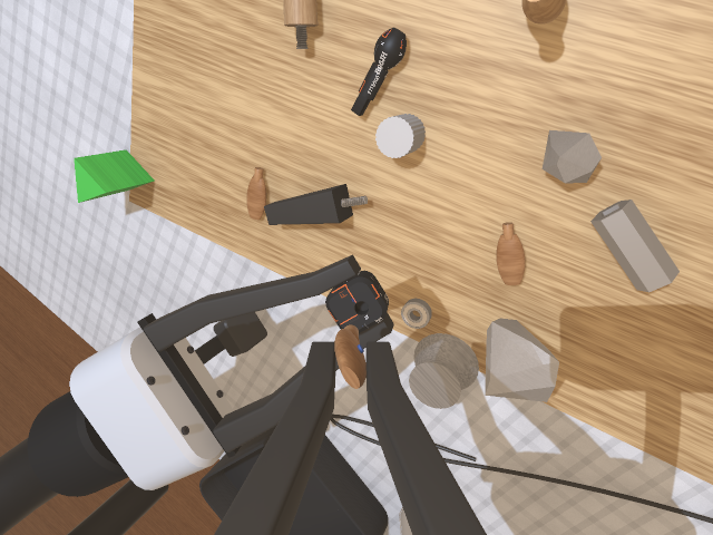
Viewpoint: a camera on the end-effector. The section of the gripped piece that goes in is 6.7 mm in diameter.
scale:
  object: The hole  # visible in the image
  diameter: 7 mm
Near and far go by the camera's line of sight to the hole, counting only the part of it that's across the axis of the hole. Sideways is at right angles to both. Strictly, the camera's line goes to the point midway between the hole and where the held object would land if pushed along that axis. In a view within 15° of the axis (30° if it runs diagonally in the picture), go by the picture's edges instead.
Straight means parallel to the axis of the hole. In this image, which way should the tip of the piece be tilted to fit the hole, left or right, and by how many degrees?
Right, 8.0 degrees
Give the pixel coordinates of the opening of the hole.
x=361, y=308
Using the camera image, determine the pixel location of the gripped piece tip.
x=350, y=332
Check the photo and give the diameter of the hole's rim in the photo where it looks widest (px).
14
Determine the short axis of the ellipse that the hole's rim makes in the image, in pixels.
13
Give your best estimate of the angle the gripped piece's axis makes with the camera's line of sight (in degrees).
21.2
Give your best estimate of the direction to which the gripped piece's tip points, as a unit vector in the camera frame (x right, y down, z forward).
[-0.01, -0.23, 0.97]
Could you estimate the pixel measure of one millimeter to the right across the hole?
2.1
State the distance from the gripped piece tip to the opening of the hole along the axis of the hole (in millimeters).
30.4
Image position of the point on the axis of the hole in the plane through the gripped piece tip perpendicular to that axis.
x=352, y=330
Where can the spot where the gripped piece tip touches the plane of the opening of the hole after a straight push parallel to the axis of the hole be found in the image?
x=359, y=310
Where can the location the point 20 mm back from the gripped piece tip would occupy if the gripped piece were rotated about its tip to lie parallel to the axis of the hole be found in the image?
x=343, y=350
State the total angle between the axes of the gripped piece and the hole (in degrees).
8.3
